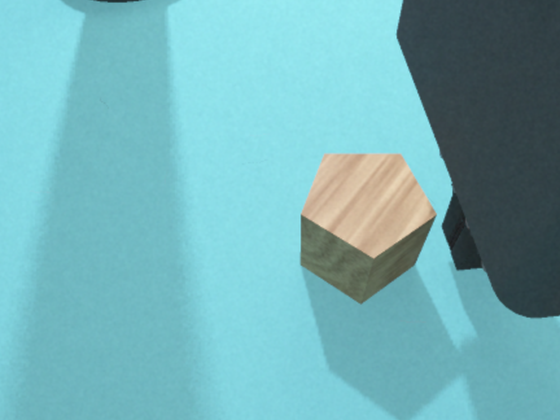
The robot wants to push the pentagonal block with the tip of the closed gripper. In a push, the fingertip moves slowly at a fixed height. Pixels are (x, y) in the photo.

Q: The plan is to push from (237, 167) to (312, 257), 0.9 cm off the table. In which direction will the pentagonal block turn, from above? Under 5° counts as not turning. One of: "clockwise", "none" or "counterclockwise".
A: counterclockwise
